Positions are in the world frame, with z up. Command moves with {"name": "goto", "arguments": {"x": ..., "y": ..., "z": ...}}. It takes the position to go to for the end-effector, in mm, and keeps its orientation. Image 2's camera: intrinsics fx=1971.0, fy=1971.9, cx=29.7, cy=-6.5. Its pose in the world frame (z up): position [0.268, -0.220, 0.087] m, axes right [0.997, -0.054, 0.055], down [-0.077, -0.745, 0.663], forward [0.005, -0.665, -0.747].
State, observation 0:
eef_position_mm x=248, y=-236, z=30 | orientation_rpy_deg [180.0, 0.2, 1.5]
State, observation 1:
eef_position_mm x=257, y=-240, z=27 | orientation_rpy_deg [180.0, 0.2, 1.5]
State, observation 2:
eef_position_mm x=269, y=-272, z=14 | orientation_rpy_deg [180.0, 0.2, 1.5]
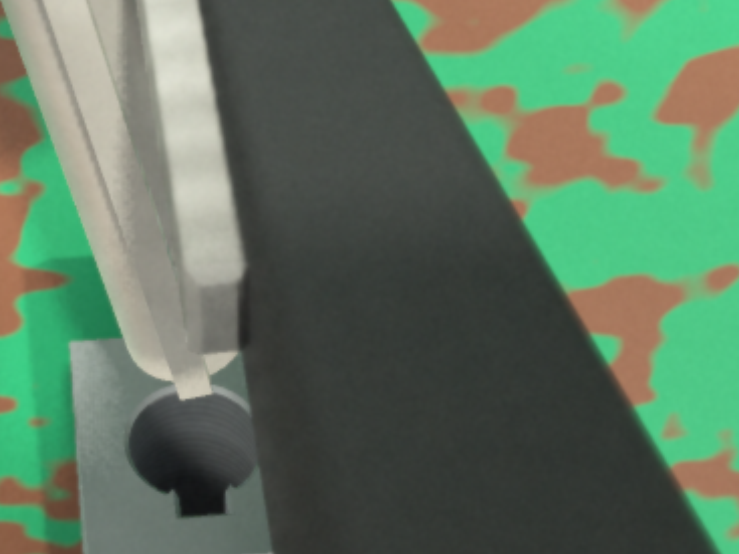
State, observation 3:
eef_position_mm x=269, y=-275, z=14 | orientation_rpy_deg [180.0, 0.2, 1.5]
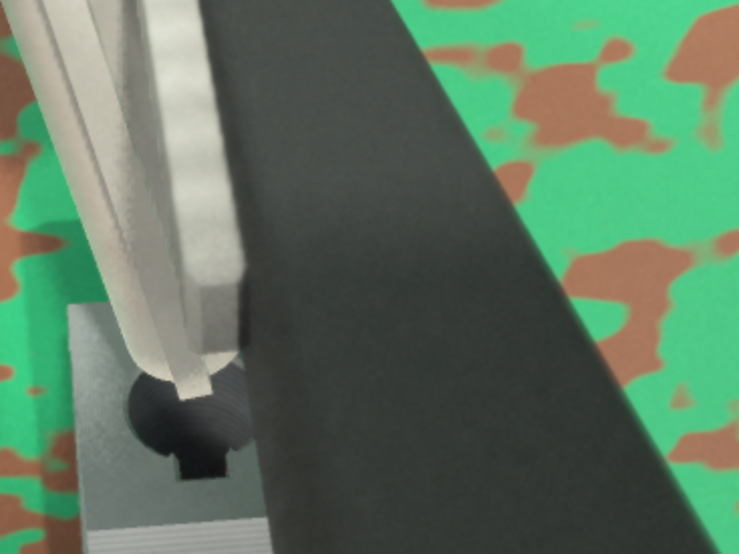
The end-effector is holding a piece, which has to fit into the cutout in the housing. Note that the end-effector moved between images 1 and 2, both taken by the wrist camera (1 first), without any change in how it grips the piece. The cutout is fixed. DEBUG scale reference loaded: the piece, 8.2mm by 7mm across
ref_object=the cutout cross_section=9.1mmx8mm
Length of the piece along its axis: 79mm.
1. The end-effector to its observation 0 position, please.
{"name": "goto", "arguments": {"x": 248, "y": -236, "z": 30}}

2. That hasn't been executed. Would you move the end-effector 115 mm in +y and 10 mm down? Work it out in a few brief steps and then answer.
Now at x=269, y=-275, z=14
Move by x=0, y=115, z=-10
x: 269 + 0 = 269
y: -275 + 115 = -160
z: 14 - 10 = 4
Answer: {"name": "goto", "arguments": {"x": 269, "y": -160, "z": 4}}
